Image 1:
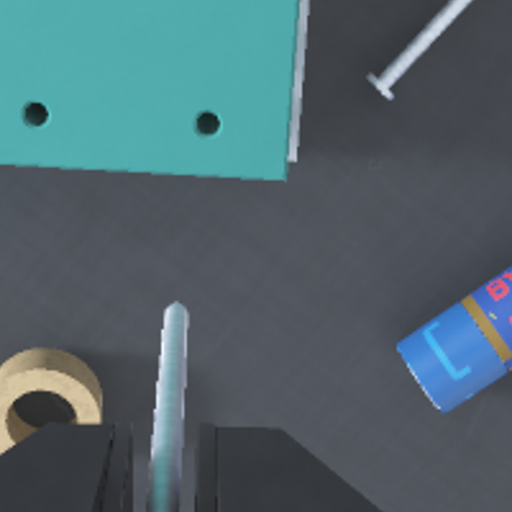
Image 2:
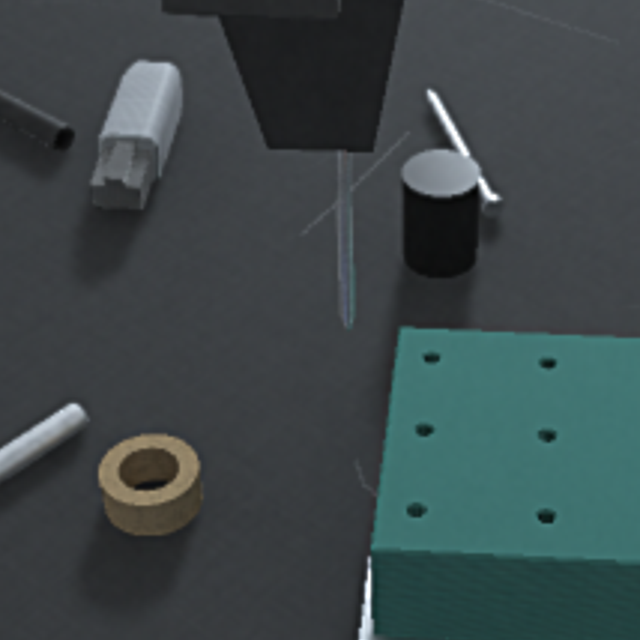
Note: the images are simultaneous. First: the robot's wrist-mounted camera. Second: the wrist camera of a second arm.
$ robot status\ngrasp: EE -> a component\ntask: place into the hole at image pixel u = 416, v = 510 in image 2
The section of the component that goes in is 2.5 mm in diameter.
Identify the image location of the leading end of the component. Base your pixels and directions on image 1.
(177, 302)
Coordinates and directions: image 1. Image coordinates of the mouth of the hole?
(208, 124)
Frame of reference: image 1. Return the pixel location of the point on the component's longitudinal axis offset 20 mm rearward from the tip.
(171, 381)
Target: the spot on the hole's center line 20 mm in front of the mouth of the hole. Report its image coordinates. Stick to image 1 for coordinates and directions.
(200, 160)
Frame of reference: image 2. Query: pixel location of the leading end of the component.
(347, 331)
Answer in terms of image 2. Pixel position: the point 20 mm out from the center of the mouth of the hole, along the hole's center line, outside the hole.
(416, 420)
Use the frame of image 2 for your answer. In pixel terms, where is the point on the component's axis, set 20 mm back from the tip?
(344, 228)
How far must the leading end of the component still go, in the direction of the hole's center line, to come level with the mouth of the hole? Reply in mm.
37 mm
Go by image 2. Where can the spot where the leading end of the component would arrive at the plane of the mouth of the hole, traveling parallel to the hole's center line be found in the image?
(352, 502)
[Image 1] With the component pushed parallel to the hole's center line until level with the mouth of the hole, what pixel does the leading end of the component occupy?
(195, 207)
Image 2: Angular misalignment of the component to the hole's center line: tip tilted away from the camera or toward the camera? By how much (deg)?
Away, 3 deg
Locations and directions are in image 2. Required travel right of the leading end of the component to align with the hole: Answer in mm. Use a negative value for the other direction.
+11
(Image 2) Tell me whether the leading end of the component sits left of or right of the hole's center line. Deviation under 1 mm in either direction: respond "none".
Left
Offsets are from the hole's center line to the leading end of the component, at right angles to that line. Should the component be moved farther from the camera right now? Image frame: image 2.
No
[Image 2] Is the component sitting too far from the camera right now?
Yes
